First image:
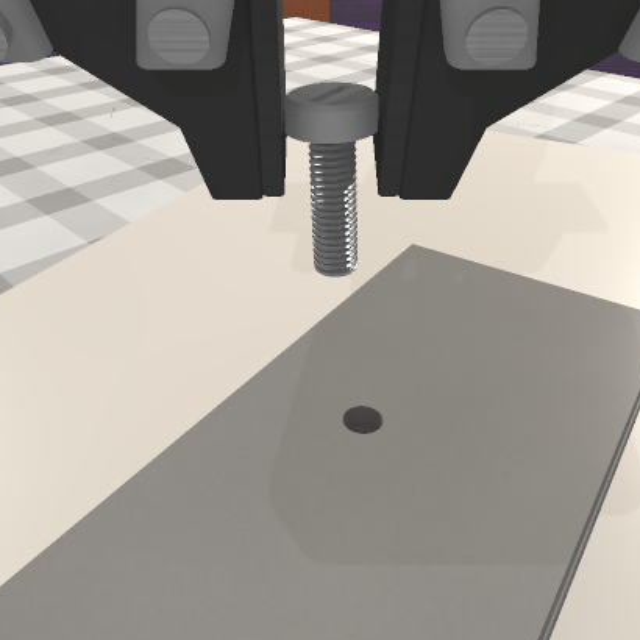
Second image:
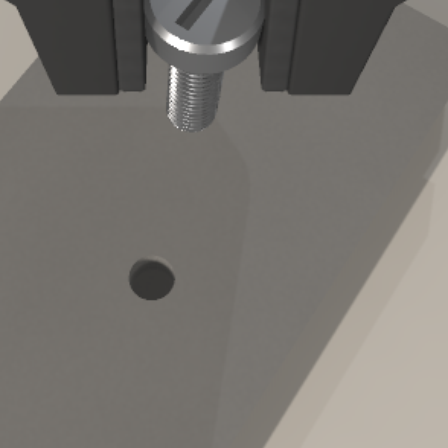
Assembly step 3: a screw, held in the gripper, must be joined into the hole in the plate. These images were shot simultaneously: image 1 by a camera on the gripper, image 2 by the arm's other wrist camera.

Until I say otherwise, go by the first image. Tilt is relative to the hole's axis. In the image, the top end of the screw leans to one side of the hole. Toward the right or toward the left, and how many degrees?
Toward the left, 2°
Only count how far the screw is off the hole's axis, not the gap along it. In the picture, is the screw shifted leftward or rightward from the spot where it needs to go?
It's shifted leftward.
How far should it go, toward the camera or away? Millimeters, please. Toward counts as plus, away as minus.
-9 mm
